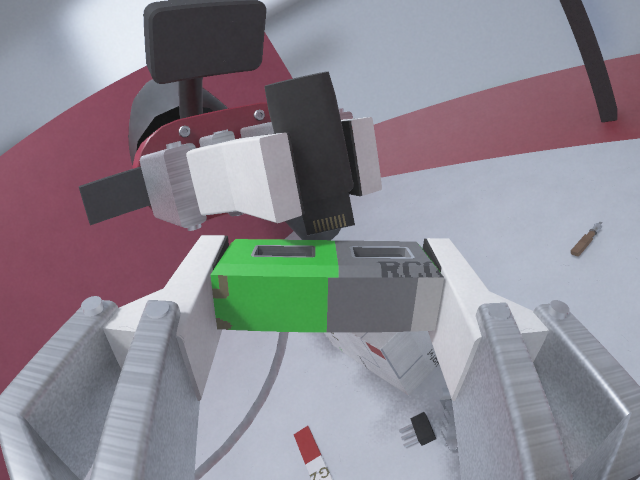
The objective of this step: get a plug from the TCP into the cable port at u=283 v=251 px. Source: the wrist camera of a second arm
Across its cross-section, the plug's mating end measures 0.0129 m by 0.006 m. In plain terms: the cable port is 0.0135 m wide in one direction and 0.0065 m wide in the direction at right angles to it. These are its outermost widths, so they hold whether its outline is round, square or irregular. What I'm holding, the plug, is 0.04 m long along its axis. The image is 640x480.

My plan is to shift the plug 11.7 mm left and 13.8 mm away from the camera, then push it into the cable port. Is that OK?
Not yet. That move goes the wrong way. Swing the plug's tail end 13° right and 9° away from the camera, pivoting on its tip. Twist it 3° clockwise, as seen from its tail end. Move the plug 11.7 mm left and 13.8 mm toward the camera. Then slide it straight in.
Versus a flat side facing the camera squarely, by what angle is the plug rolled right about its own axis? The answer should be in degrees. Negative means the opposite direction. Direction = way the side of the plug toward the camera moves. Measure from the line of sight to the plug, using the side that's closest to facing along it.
0
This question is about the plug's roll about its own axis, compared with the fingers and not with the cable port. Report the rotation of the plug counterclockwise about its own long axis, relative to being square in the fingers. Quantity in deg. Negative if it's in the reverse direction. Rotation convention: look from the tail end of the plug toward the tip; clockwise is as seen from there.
-29
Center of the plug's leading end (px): [330, 226]
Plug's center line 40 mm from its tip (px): [296, 78]
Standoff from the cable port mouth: 2.1 mm
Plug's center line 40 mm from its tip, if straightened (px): [333, 75]
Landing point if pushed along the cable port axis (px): [330, 233]
